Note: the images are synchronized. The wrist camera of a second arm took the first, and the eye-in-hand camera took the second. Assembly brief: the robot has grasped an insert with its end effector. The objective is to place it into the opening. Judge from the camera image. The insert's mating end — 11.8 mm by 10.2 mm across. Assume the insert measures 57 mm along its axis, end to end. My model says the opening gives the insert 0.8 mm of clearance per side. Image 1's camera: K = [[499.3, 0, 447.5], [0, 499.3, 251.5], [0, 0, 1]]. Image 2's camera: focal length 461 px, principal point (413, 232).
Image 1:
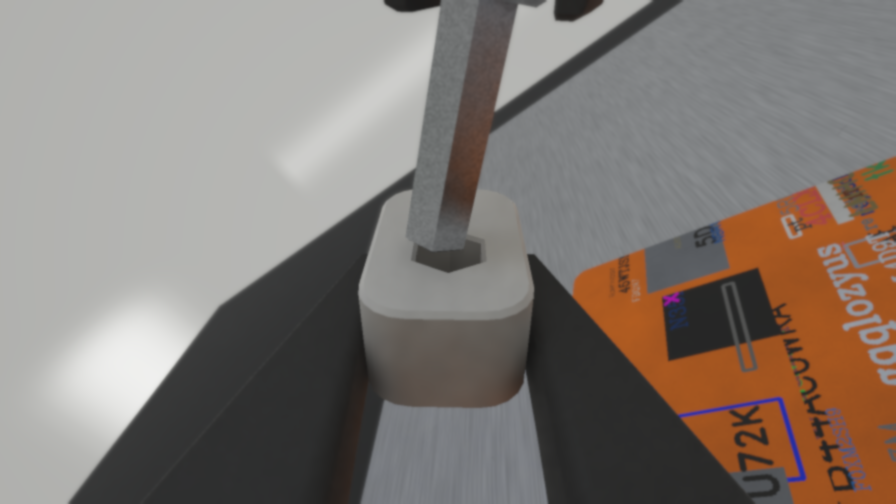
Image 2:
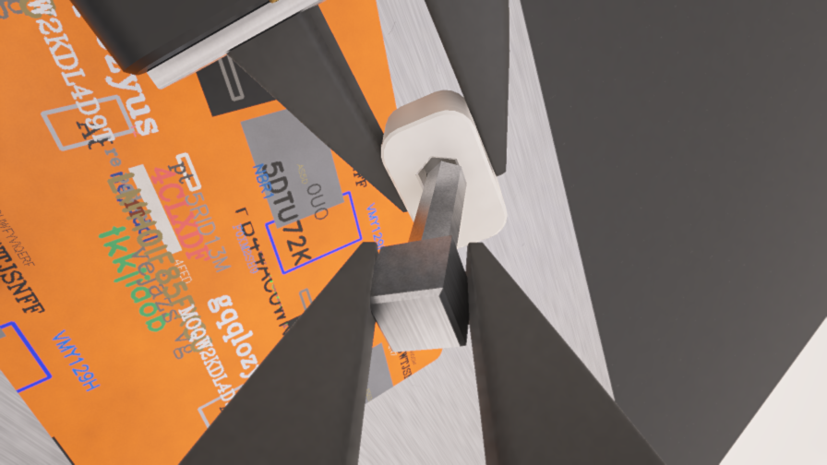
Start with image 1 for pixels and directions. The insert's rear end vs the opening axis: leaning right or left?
Right
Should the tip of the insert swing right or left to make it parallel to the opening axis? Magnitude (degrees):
10 degrees right
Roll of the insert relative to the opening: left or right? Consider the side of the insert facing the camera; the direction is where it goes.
Left
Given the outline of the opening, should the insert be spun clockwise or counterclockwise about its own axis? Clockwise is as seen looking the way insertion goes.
Counterclockwise
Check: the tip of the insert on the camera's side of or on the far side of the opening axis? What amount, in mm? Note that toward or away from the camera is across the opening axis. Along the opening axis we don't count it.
0.4 mm to the camera's side
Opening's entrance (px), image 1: (449, 249)
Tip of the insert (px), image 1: (436, 237)
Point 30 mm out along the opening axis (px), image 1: (449, 78)
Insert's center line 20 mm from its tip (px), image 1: (456, 128)
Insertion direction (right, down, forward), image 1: [0.00, 0.85, 0.52]
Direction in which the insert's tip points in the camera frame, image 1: [-0.17, 0.84, 0.51]
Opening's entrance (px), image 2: (440, 177)
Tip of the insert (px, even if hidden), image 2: (447, 177)
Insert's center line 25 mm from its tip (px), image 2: (436, 228)
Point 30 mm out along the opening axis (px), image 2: (444, 232)
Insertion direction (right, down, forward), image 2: [0.02, -0.55, 0.83]
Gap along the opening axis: 2.7 mm
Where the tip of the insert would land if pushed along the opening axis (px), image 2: (447, 173)
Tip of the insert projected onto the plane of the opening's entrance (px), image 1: (436, 250)
